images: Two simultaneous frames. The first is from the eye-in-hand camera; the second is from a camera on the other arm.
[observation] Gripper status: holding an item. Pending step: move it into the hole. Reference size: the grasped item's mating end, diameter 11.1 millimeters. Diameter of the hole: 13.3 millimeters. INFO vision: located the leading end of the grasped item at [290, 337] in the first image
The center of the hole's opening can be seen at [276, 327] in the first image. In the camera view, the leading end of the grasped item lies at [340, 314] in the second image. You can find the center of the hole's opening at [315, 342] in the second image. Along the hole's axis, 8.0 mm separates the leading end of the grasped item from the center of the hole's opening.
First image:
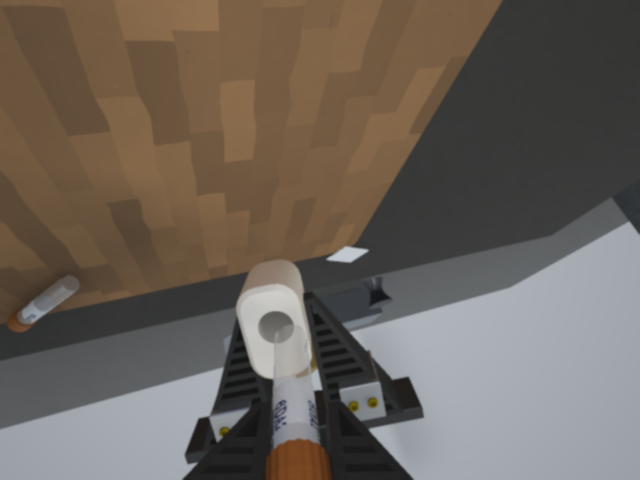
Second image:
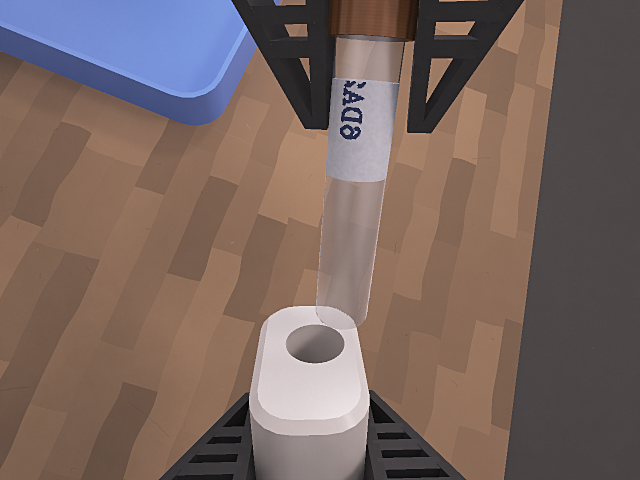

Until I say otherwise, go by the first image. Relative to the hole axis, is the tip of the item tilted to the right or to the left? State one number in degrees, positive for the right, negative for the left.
-3.5

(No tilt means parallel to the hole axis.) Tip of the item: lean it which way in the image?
Right

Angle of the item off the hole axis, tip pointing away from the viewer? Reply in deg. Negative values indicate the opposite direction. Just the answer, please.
0.5

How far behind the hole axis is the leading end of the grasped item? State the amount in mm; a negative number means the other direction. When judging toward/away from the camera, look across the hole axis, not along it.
-0.9

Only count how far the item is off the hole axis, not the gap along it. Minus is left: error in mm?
5.5 mm

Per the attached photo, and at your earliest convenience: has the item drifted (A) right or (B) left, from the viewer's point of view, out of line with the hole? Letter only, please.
A
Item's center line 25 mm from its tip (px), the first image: [292, 382]
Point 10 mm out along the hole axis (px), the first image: [273, 341]
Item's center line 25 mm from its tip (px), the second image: [352, 206]
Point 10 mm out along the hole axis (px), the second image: [315, 305]
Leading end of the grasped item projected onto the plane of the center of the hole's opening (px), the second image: [339, 344]
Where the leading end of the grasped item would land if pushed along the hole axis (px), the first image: [291, 326]

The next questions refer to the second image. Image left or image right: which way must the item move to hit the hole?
Image left

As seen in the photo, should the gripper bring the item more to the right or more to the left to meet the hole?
It should bring it more to the left.

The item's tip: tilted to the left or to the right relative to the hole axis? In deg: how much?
Left, 3.5 degrees

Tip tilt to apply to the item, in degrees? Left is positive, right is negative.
-3.5°
